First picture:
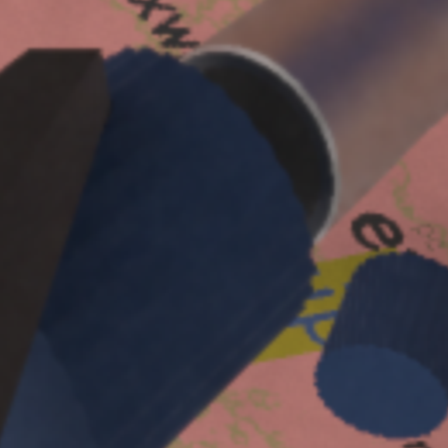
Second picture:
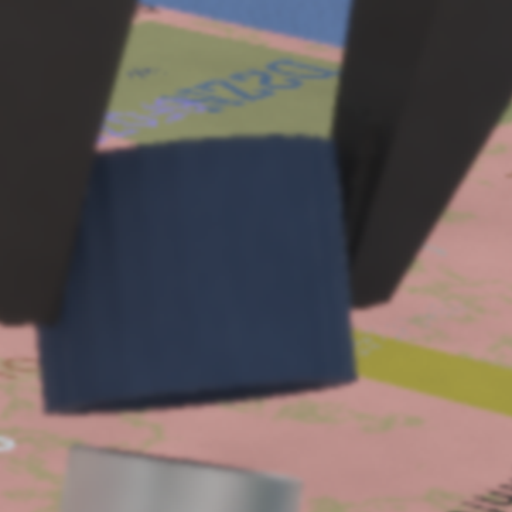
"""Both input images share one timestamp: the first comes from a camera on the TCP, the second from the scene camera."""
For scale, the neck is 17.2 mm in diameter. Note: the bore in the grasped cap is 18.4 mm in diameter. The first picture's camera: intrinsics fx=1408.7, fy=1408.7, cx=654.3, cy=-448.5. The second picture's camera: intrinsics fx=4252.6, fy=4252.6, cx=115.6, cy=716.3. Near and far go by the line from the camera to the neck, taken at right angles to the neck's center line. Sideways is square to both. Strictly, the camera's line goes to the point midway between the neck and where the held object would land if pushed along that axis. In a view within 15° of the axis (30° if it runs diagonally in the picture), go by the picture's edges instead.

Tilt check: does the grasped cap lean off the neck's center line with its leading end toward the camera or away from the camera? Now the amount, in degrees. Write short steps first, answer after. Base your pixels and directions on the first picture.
Leading end at x=200, y=185
10 mm back along its center line: x=82, y=284
If it were straight, that would be at x=98, y=270
The difference has a component of 25.6 px away from the camera
At about 10.23 px/mm, that's 25.6 / 10.23 = 2.5 mm
Its back end leans asin(2.5 / 10) = 14° that way, so its leading end points toward the camera
Answer: toward, 14°
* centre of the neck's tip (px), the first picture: x=241, y=154
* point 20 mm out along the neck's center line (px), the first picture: x=35, y=328
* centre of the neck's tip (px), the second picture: x=187, y=461
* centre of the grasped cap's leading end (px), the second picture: x=200, y=397
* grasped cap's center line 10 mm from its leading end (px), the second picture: x=186, y=260
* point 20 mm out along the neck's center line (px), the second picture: x=228, y=186
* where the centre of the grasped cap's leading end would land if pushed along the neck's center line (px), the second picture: x=191, y=461
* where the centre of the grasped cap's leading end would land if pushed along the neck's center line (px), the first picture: x=241, y=150
